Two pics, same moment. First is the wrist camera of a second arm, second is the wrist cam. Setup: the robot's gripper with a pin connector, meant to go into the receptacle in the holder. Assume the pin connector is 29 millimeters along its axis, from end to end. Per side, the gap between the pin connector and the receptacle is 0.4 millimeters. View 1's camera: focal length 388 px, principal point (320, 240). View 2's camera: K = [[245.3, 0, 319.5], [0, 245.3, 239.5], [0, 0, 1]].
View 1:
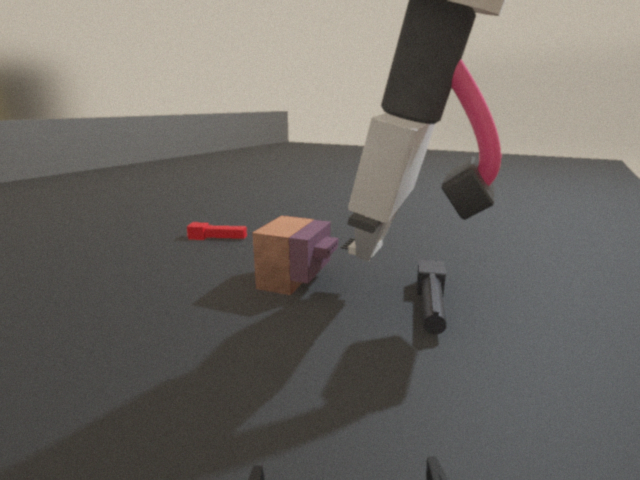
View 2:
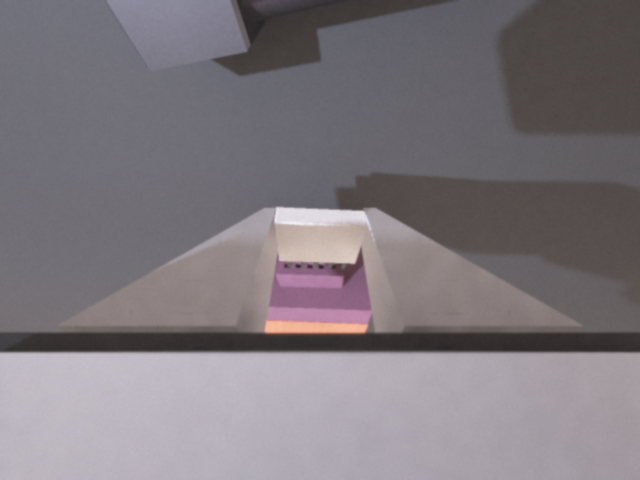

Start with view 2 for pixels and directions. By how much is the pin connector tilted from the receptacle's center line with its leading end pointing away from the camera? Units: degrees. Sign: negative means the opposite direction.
+1

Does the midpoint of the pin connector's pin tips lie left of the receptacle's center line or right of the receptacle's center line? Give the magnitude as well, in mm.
Right, 2.4 mm

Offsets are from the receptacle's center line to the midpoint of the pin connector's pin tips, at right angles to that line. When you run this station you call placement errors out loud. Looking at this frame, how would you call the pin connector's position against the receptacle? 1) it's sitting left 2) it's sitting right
2

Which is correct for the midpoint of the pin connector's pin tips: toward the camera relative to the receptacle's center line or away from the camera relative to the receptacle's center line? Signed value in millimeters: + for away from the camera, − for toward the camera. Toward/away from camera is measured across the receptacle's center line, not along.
-8.1

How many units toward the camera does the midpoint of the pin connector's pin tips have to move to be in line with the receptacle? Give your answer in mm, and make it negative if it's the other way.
-8.1

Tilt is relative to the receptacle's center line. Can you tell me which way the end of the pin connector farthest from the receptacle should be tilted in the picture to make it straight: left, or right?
Left

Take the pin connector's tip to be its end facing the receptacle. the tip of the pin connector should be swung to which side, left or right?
right

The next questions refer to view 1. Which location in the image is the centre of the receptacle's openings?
(332, 248)

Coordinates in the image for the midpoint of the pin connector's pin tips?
(345, 243)

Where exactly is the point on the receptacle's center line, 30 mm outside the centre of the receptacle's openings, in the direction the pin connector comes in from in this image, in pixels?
(365, 252)

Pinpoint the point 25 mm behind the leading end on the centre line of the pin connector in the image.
(373, 247)

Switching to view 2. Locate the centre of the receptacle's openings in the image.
(310, 265)

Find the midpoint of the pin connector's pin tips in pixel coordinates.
(316, 266)

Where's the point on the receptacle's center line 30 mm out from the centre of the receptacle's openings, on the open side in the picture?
(305, 221)

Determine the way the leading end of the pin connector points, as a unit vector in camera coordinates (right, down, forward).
[-0.07, 0.59, 0.80]

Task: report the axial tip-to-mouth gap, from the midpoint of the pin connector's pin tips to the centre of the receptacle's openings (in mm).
12.8 mm

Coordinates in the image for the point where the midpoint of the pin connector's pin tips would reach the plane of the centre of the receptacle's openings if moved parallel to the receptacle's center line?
(317, 281)

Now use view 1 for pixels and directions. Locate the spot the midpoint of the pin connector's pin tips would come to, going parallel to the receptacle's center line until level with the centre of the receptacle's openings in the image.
(331, 241)

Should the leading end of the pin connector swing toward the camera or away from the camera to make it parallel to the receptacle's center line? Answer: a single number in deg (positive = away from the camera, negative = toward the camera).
-5
